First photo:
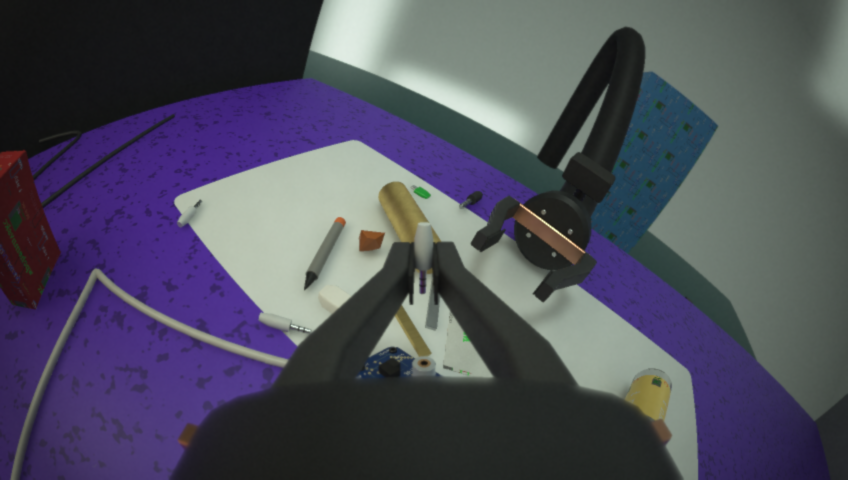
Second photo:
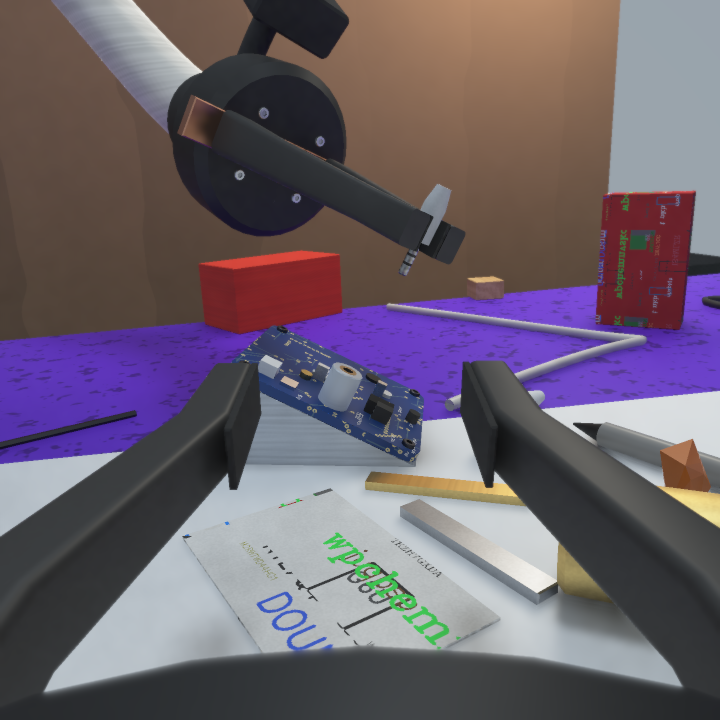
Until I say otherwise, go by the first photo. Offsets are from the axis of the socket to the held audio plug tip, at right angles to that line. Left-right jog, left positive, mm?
-2 mm
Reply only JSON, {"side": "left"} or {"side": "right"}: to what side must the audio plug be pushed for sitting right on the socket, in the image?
{"side": "right"}
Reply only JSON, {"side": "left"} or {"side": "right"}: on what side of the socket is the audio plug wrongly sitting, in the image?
{"side": "left"}
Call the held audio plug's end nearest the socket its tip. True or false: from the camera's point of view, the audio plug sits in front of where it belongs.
False
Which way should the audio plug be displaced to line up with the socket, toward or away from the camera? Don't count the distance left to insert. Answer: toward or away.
toward
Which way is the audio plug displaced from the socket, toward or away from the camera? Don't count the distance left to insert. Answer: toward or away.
away
